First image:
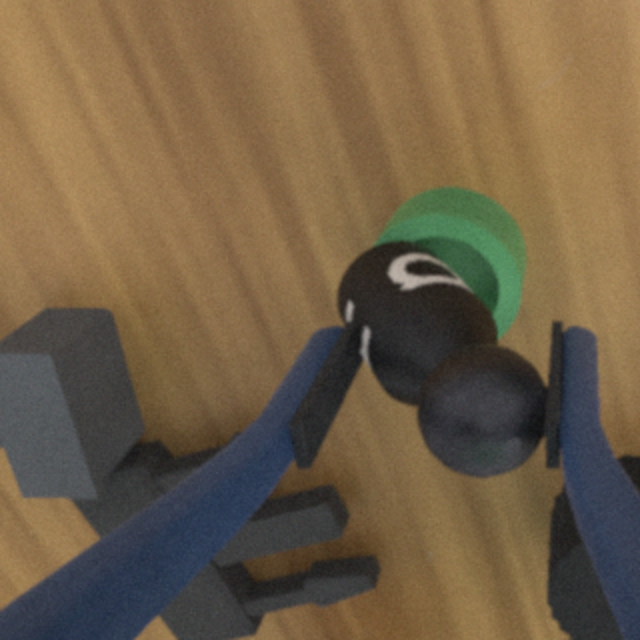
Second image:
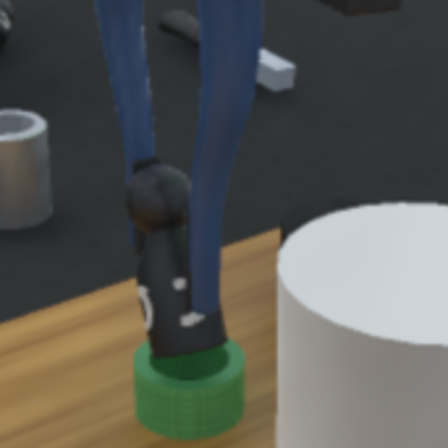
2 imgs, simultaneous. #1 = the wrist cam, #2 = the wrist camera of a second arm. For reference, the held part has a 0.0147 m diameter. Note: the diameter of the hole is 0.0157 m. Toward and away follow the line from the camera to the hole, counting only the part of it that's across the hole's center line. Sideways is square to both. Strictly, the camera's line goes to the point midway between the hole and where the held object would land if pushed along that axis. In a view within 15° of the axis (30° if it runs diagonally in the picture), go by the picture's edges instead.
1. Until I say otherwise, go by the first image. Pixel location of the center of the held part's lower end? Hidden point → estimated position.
(393, 292)
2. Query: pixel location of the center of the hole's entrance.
(442, 289)
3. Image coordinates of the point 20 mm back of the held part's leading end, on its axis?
(450, 365)
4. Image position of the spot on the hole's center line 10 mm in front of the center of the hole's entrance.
(429, 324)
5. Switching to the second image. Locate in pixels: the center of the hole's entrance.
(189, 358)
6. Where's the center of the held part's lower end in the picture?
(190, 351)
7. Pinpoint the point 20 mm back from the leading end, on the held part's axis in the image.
(169, 247)
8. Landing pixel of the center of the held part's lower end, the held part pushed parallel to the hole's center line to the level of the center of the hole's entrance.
(190, 374)
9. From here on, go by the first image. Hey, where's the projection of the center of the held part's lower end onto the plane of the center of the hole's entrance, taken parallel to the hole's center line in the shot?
(401, 275)
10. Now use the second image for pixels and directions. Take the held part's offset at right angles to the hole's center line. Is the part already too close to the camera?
Yes
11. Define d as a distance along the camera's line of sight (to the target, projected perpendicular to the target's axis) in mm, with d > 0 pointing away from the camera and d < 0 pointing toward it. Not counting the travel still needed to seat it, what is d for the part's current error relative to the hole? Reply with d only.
-5.8
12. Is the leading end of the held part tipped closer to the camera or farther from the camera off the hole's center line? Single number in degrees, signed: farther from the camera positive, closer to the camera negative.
-28
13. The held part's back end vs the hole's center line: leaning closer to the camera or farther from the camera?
farther
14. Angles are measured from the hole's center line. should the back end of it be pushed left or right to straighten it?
right
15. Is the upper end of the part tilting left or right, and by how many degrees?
Left, 11 degrees
